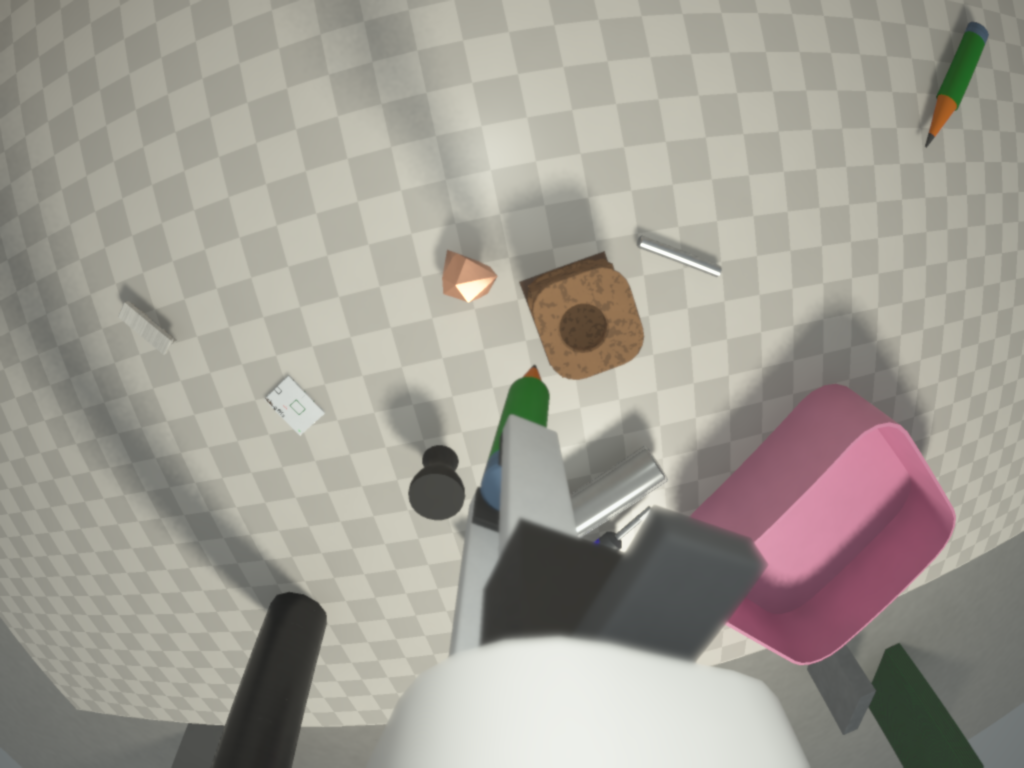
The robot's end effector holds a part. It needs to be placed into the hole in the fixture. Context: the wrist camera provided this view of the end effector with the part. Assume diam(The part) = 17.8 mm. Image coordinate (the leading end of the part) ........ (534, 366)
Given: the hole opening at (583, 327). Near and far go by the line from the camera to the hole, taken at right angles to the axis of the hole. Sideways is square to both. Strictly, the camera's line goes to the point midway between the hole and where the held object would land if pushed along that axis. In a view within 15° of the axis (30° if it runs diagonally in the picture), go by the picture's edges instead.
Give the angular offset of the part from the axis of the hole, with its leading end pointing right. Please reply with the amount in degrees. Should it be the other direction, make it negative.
7

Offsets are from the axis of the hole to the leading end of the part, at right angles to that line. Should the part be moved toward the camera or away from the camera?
toward the camera

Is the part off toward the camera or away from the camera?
away from the camera
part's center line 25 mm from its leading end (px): (531, 382)
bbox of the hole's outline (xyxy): [559, 303, 607, 350]
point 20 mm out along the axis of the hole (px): (590, 337)
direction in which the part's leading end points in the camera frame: [0.10, -0.33, 0.94]
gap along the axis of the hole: 0.3 mm
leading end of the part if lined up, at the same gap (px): (583, 327)
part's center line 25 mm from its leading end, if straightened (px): (538, 382)
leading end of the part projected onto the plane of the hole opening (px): (534, 366)
